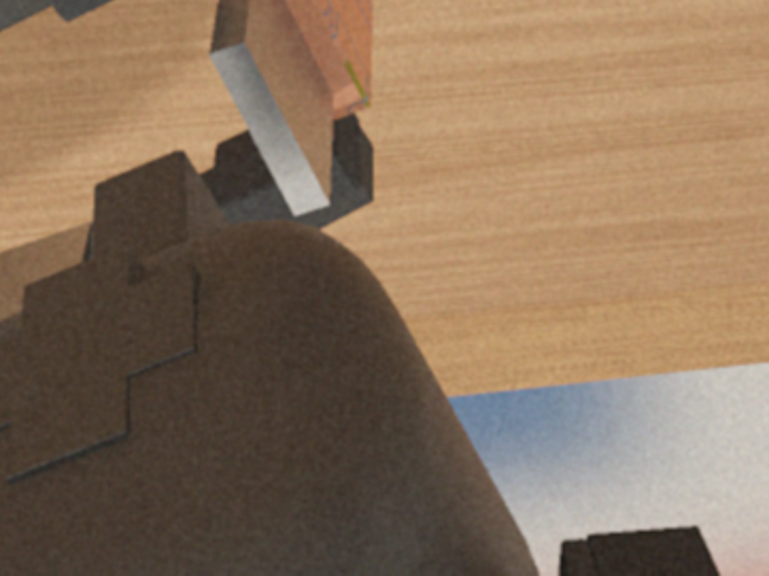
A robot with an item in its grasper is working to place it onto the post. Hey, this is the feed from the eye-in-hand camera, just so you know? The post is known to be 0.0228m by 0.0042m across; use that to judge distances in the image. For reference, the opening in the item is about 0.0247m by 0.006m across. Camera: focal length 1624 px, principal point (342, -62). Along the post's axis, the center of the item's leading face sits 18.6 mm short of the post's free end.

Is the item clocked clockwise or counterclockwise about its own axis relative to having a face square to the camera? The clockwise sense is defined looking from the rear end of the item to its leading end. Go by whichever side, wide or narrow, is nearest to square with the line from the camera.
Counterclockwise
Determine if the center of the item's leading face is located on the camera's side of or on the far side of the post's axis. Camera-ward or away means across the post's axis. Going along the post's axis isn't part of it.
Far side
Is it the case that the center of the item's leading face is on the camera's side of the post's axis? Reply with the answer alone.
No
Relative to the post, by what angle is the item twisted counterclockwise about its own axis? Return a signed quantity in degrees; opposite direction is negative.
1
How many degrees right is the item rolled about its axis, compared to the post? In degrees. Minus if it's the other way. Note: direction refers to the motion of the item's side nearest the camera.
-1
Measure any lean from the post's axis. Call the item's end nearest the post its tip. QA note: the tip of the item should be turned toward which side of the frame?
Right
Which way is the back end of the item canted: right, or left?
It's canted right.
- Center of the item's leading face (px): (201, 266)
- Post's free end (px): (270, 131)
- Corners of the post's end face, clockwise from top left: (208, 54), (244, 42), (329, 204), (294, 215)
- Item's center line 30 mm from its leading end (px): (212, 504)
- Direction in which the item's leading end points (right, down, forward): [-0.11, -0.48, 0.87]
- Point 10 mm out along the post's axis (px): (265, 187)
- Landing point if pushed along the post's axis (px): (217, 155)
